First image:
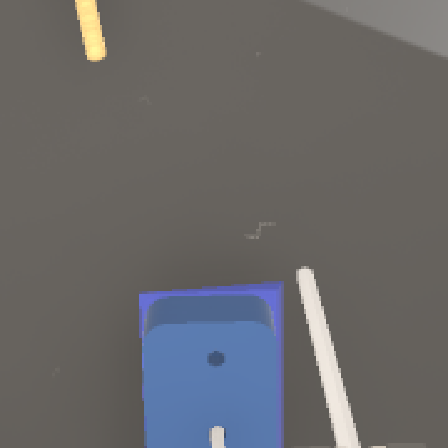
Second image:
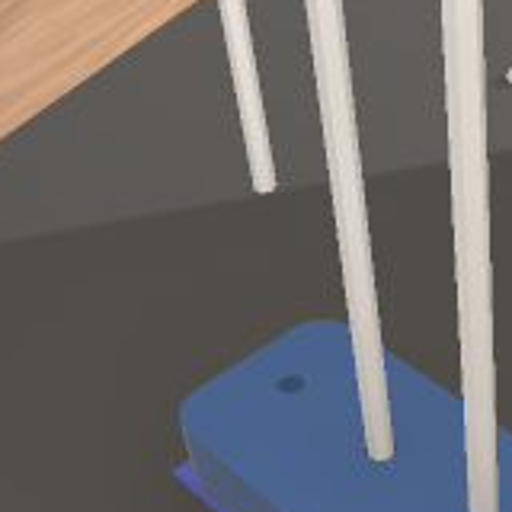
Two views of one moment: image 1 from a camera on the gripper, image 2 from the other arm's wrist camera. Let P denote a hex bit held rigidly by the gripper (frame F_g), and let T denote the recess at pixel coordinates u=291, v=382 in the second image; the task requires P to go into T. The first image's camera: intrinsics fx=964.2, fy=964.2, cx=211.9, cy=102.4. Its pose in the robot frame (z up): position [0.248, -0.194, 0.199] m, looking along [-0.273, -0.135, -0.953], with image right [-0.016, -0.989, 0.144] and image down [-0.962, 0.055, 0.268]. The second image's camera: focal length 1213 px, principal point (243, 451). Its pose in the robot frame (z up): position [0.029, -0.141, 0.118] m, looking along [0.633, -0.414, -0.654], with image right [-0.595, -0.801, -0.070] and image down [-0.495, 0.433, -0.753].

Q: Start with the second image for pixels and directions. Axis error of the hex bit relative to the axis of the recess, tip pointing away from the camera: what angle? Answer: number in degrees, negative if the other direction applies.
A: 0
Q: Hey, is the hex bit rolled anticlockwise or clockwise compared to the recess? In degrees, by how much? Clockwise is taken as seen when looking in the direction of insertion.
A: Hard to tell from this view: somewhere between 33° clockwise and 7° anticlockwise. I'd look again from closer, or from another side.
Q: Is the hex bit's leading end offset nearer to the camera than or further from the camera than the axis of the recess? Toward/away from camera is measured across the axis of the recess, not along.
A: Further
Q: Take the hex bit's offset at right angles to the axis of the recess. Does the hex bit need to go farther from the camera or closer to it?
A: Closer to the camera, by 31.1 mm.
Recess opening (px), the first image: (215, 359)
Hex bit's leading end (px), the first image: (304, 274)
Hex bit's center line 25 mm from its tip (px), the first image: (320, 337)
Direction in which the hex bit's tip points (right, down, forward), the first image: [-0.02, -0.27, 0.96]
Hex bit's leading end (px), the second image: (265, 188)
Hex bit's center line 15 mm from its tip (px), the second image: (249, 98)
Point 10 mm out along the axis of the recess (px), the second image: (280, 327)
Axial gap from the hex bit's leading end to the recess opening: 11.8 mm
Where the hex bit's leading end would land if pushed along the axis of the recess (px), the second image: (277, 251)
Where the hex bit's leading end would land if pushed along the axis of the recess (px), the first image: (298, 249)
